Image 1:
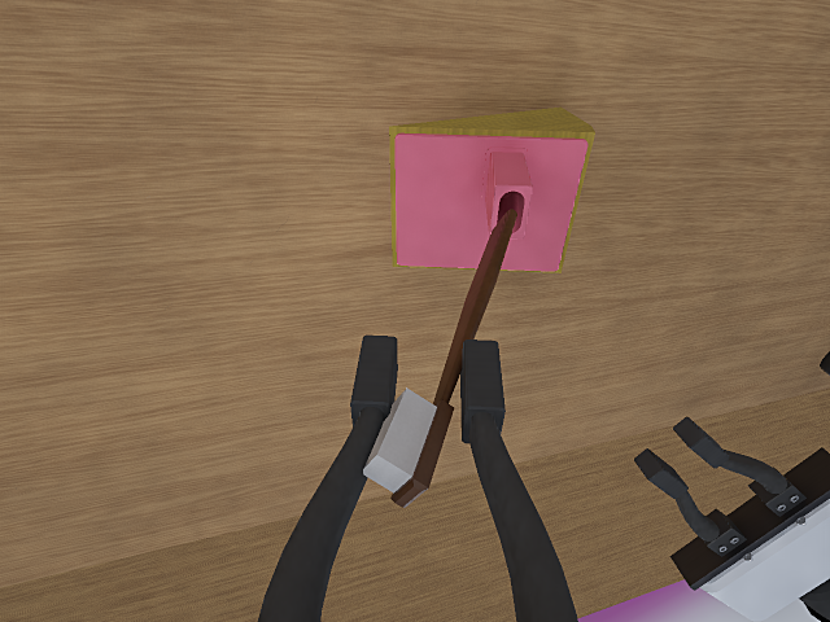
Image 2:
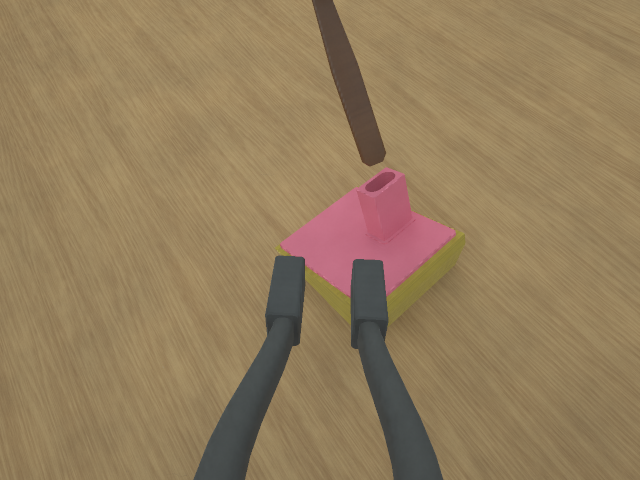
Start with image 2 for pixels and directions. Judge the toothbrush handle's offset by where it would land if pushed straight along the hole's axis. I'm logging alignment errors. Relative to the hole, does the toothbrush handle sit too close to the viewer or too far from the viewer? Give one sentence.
It sits too far from the viewer.
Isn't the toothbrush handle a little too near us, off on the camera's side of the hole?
No
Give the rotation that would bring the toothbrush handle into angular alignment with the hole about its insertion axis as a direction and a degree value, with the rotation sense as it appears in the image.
anticlockwise 28 deg
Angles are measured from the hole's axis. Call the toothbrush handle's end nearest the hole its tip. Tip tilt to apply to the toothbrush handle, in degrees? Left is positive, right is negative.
+5°
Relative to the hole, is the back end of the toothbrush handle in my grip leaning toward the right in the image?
No
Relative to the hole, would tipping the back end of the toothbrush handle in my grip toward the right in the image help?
Yes
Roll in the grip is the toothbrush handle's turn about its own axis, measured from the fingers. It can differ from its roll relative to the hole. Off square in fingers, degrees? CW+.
+28°
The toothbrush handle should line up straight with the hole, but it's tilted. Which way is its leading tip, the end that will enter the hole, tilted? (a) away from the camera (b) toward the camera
b
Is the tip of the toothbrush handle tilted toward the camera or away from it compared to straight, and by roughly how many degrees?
Toward the camera, 13°
